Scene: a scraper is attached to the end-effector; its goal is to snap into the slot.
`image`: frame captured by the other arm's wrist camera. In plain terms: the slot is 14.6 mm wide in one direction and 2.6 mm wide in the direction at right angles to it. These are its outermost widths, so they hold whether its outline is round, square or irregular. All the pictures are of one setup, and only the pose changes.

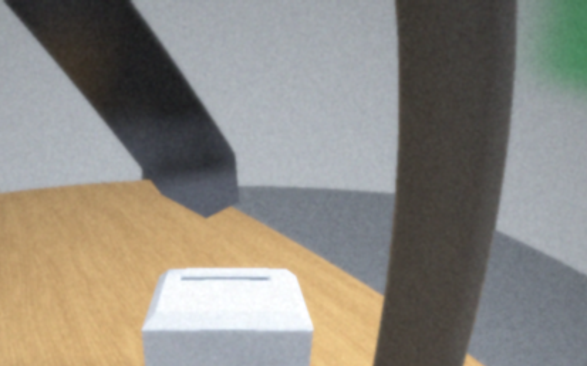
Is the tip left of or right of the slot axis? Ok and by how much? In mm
Left, 0.2 mm

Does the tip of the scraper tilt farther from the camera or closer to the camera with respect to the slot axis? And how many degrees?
Farther, 19.5 degrees

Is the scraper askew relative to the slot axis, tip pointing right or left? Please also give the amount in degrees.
Right, 28.8 degrees

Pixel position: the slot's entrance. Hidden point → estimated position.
x=223, y=276

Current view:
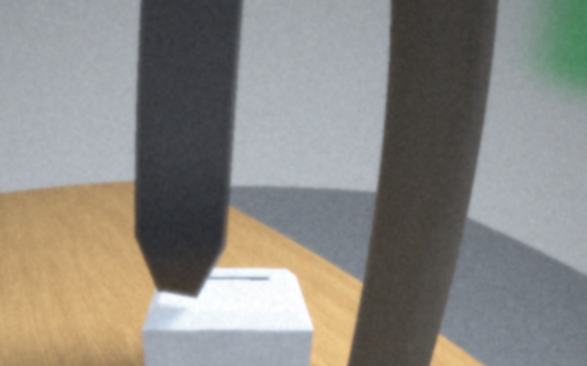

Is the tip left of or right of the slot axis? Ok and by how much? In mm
Left, 7.1 mm

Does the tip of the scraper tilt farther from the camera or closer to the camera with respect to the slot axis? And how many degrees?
Closer, 1.0 degrees

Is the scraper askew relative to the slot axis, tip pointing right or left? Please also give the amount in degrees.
Left, 3.6 degrees

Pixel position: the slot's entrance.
x=223, y=276

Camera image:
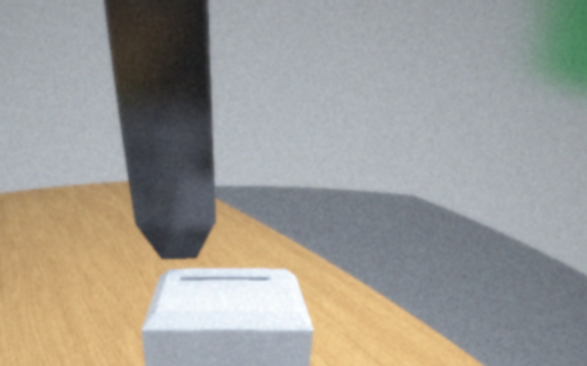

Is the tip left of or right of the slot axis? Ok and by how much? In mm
Left, 7.5 mm

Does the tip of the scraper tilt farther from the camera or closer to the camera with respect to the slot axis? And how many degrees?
Farther, 18.7 degrees

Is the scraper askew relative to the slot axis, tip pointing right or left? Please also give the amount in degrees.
Right, 1.9 degrees

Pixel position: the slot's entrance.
x=223, y=276

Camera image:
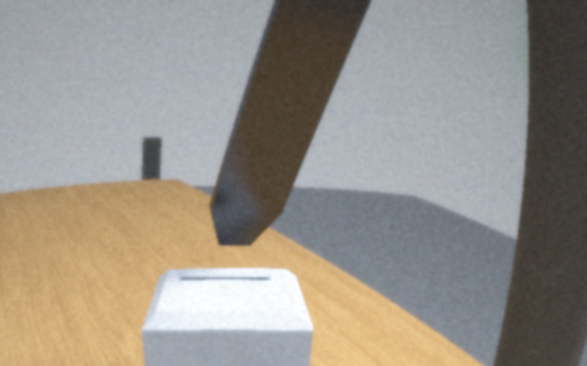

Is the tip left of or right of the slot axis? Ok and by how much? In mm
Right, 1.8 mm

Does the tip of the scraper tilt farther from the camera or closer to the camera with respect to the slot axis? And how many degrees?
Farther, 19.8 degrees

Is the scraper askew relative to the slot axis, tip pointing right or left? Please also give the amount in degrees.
Left, 14.9 degrees

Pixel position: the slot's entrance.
x=223, y=276

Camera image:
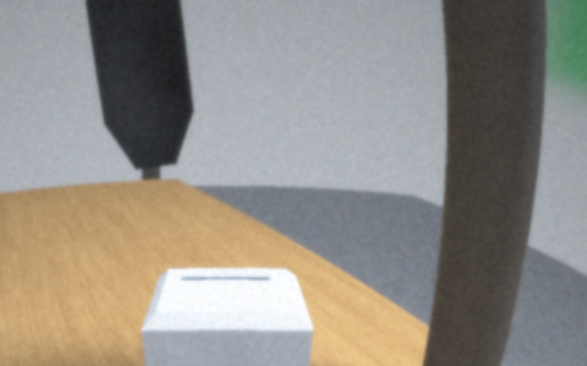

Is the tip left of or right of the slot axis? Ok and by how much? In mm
Left, 10.1 mm

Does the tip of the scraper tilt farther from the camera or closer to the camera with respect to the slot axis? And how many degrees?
Farther, 0.6 degrees

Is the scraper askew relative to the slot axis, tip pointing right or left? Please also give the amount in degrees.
Right, 5.6 degrees

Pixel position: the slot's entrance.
x=223, y=276

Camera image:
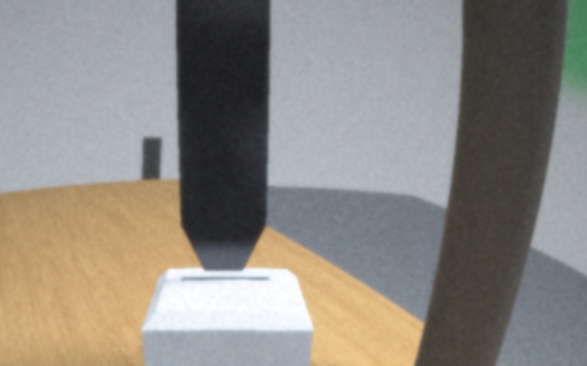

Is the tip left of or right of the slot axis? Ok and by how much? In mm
0.0 mm

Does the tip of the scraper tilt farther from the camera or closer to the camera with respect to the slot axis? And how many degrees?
0.0 degrees

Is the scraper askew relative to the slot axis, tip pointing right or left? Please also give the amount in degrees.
0.0 degrees

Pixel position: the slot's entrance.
x=223, y=276

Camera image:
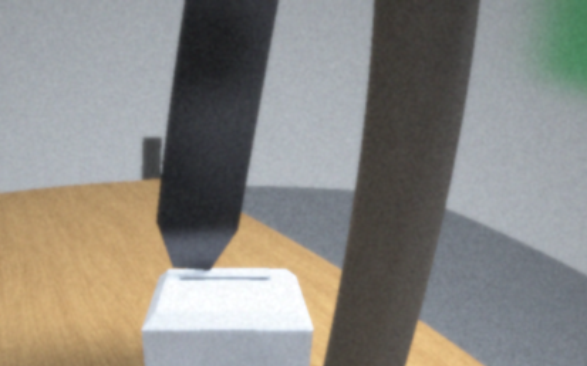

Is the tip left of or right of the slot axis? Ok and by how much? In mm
Left, 5.3 mm

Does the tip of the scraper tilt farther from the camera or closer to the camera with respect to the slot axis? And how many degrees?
Farther, 1.6 degrees

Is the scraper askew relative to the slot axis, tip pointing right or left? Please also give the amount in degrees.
Left, 8.5 degrees

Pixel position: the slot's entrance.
x=223, y=276

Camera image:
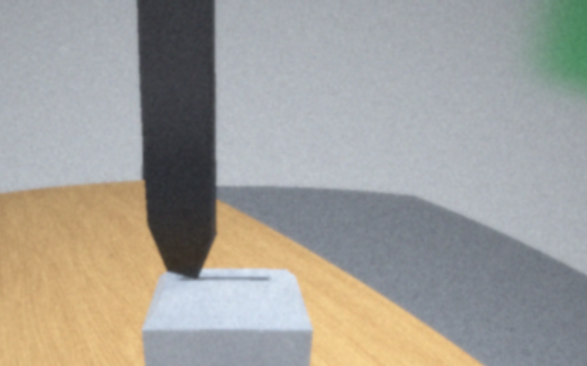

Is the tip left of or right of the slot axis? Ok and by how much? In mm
Left, 6.8 mm

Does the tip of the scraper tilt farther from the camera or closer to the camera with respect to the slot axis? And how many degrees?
Farther, 1.4 degrees

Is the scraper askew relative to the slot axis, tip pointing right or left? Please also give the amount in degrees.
Right, 0.2 degrees

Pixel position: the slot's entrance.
x=223, y=276
